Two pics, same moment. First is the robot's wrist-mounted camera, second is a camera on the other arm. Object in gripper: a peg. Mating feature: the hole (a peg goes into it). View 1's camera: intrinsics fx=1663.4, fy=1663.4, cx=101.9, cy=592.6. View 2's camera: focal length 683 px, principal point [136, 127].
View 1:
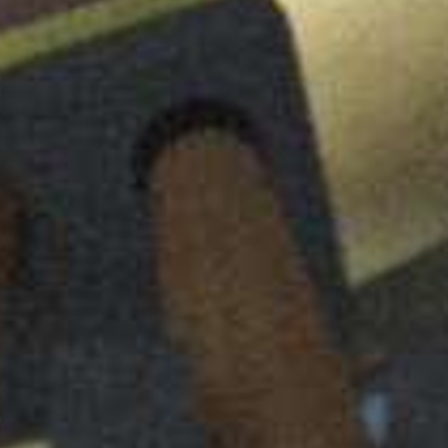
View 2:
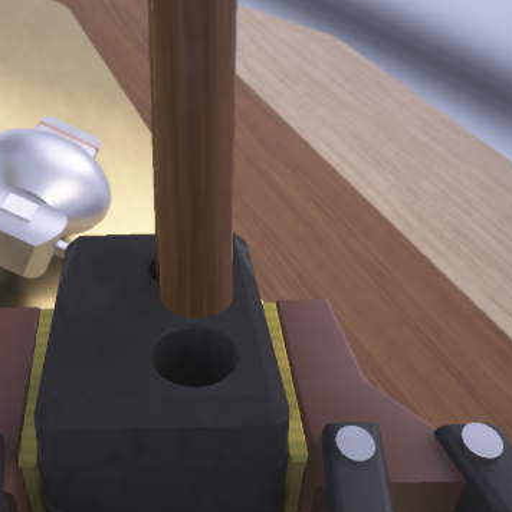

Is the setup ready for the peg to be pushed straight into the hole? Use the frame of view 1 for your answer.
Yes. It's lined up and straight, so push it straight in.
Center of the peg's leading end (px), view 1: [207, 190]
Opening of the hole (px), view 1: [200, 168]
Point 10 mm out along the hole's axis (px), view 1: [207, 198]
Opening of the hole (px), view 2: [193, 353]
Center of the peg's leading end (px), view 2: [196, 295]
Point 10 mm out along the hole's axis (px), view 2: [192, 289]
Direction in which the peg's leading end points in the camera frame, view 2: [0.04, 0.92, 0.38]
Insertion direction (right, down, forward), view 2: [0.04, 0.92, 0.38]
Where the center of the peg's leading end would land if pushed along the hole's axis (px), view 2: [196, 354]
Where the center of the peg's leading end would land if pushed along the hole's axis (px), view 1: [201, 163]
